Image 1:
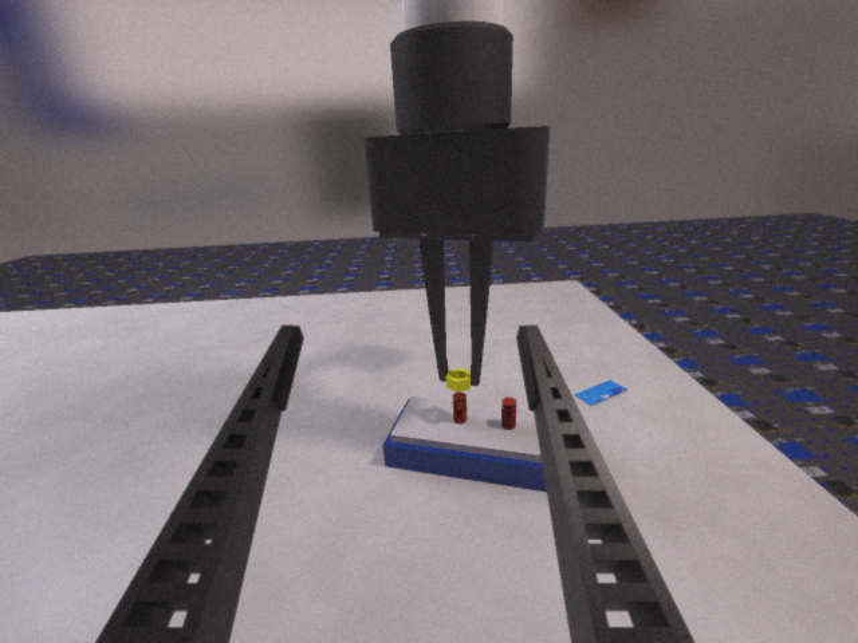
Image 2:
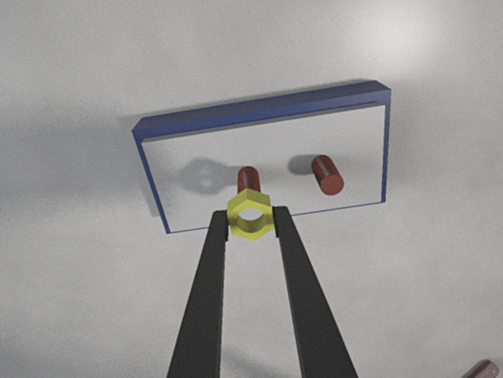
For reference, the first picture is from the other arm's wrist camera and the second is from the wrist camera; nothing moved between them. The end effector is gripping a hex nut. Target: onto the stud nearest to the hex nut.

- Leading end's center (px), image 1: x=459, y=385
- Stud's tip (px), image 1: x=459, y=395
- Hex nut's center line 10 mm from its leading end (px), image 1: x=459, y=374
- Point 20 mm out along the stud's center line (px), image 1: x=459, y=374
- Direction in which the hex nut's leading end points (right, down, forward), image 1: [0.05, 0.92, 0.39]
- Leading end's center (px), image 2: x=250, y=208
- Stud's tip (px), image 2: x=249, y=198
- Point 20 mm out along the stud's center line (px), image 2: x=250, y=221
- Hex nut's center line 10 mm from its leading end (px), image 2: x=251, y=220
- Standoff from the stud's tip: 9.7 mm
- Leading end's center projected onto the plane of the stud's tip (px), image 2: x=249, y=197
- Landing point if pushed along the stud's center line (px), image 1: x=459, y=395
